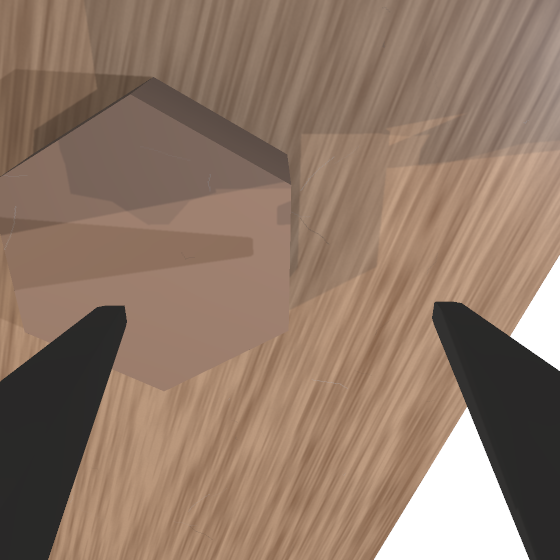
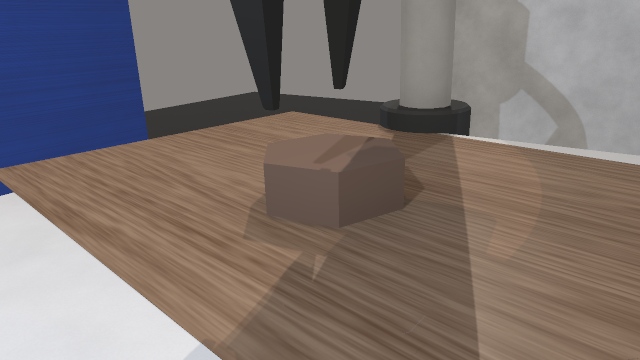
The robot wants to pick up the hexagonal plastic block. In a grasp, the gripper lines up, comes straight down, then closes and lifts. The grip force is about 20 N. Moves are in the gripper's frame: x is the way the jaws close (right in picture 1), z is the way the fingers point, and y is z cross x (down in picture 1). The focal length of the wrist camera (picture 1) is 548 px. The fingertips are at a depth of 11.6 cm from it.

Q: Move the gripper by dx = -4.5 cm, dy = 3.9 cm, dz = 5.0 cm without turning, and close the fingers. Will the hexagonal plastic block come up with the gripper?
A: No.
